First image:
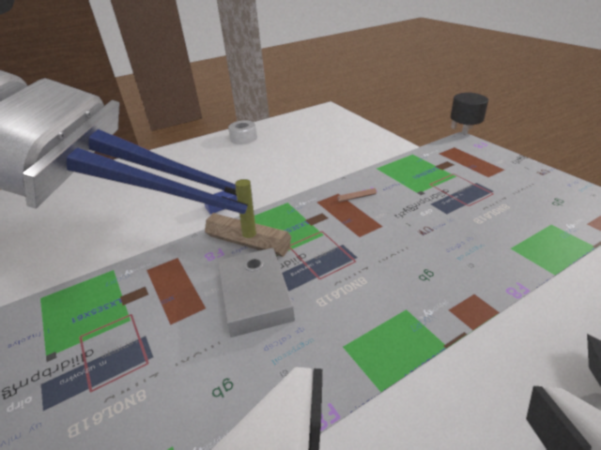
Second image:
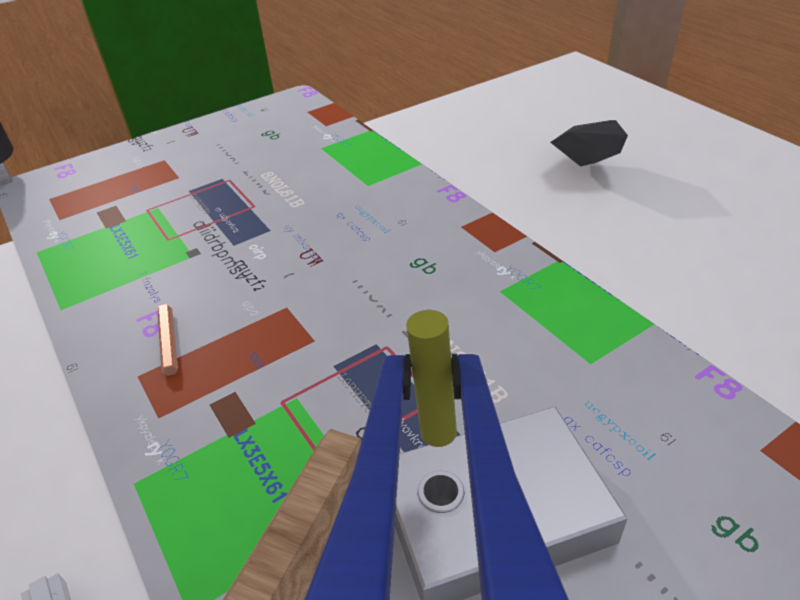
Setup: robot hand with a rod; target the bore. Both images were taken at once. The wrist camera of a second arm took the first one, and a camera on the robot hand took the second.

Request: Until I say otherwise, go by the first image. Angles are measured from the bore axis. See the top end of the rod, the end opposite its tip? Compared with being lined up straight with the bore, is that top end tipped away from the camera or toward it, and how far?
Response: Away from the camera, 2 degrees.
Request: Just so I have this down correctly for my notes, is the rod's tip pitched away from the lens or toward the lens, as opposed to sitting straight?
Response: Toward
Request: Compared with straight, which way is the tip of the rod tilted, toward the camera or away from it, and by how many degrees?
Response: Toward the camera, 2°
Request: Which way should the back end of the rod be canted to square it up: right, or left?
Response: It should be canted left.
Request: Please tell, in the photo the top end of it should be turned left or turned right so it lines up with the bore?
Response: left
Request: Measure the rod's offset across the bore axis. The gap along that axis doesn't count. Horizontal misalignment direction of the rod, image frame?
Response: right
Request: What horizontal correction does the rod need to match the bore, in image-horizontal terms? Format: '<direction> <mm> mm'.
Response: left 0.7 mm
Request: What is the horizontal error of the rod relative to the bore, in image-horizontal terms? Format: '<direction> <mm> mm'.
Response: right 0.7 mm
